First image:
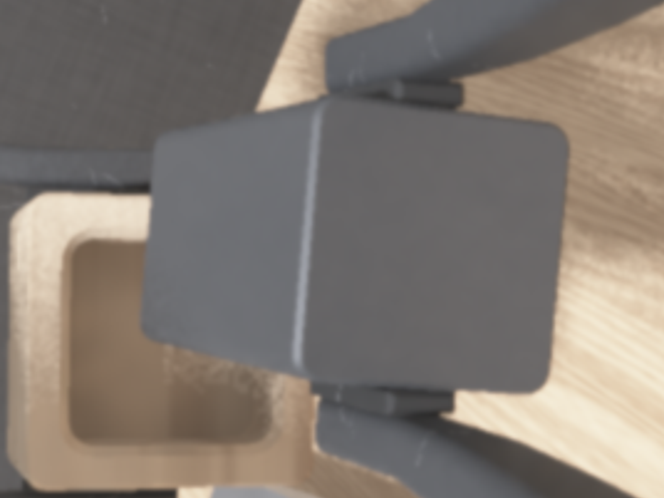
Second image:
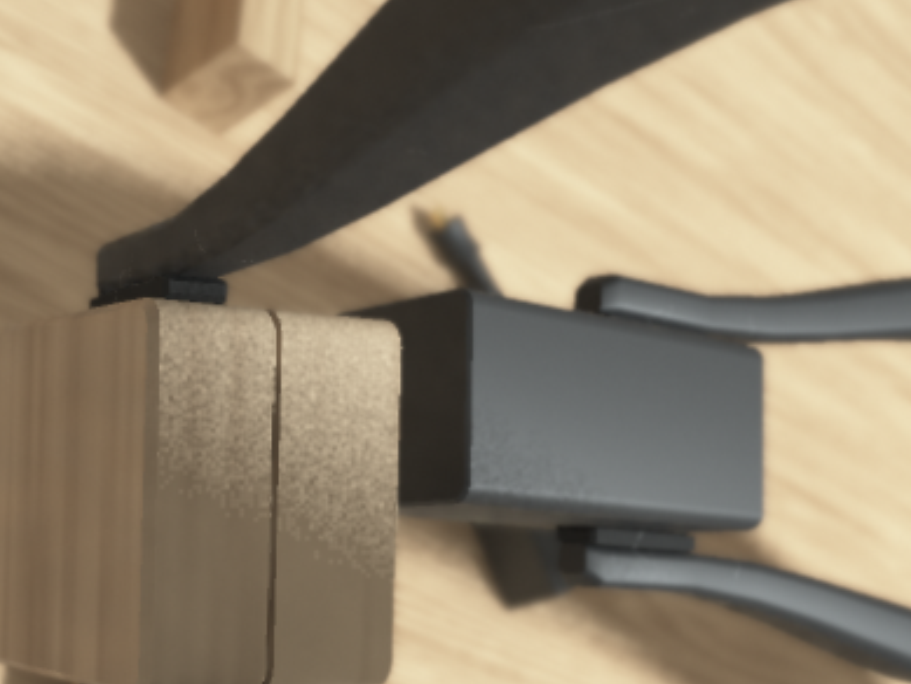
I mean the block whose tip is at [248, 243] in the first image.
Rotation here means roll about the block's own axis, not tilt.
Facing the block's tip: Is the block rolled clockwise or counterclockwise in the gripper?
Counterclockwise
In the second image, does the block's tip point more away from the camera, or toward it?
Toward
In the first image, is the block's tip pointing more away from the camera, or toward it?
Away
